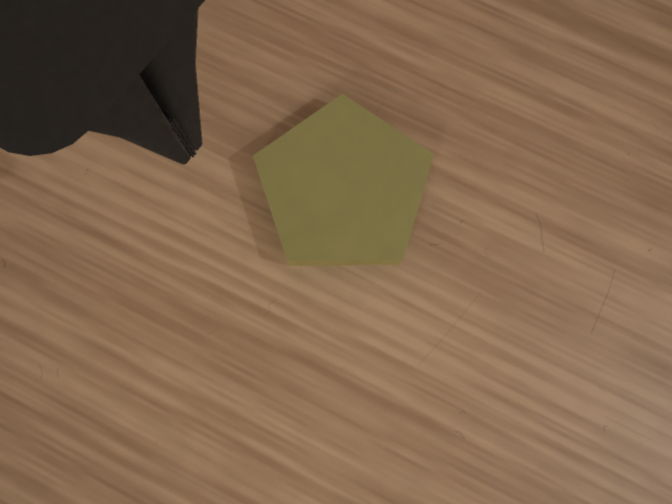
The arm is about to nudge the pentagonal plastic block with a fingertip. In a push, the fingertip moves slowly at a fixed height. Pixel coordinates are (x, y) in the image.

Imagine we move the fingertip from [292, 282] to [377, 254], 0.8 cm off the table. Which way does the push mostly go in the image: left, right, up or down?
right

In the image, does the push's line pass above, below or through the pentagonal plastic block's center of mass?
Below it

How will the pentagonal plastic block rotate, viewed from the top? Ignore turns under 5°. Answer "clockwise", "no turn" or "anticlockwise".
anticlockwise
